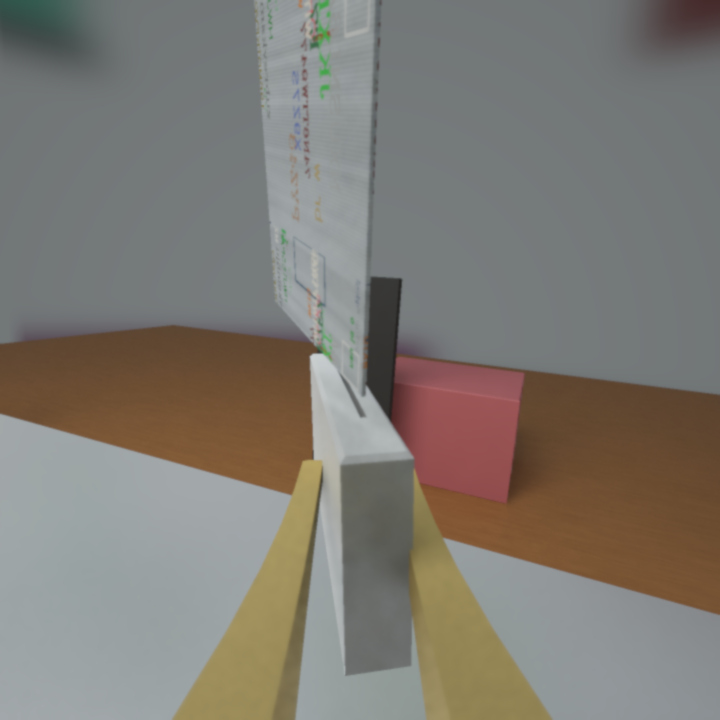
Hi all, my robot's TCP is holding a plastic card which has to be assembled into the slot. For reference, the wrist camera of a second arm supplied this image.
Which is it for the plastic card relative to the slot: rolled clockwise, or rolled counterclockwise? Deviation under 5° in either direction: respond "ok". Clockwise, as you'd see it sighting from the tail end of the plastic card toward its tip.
Counterclockwise

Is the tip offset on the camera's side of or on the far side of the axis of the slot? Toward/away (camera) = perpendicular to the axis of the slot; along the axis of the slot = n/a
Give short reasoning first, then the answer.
Tip at (311, 339), slot at (345, 381)
Gap along the axis ≈ 12.9 mm
Pushed straight in, it lands at (313, 391)
Its miss has a component of 8.2 px towards the camera
Scale that way ≈ 1.1 px/mm
Offset = 8.2 / 1.1 = 7.5 mm
So: Camera's side

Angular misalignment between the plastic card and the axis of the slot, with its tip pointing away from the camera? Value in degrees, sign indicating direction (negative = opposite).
17

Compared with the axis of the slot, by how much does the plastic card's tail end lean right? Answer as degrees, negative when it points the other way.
1

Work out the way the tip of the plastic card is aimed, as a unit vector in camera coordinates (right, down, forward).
[-0.02, 0.88, 0.48]

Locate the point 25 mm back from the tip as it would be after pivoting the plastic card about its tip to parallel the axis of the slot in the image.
(307, 231)
